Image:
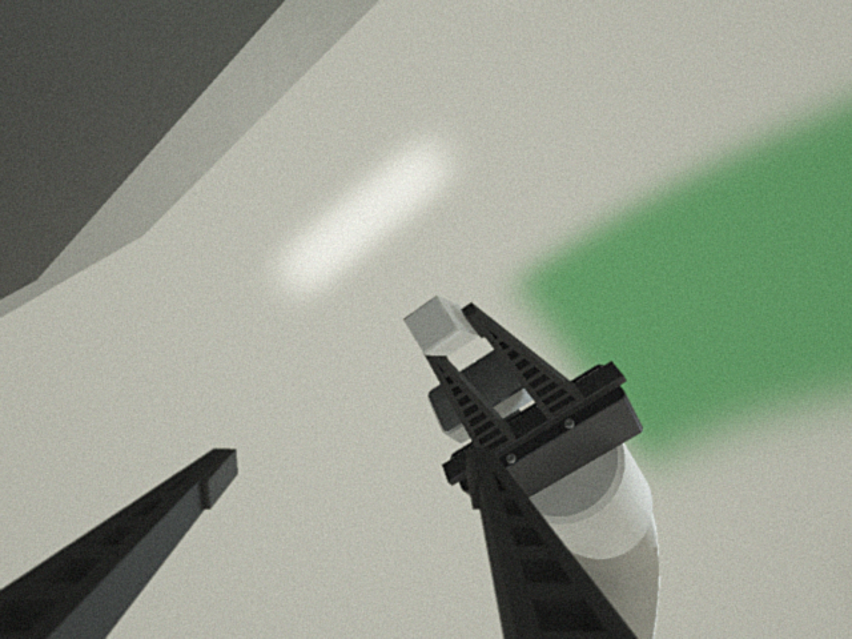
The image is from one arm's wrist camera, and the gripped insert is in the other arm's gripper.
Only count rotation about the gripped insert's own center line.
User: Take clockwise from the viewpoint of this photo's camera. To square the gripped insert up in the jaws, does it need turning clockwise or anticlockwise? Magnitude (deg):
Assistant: 0 degrees
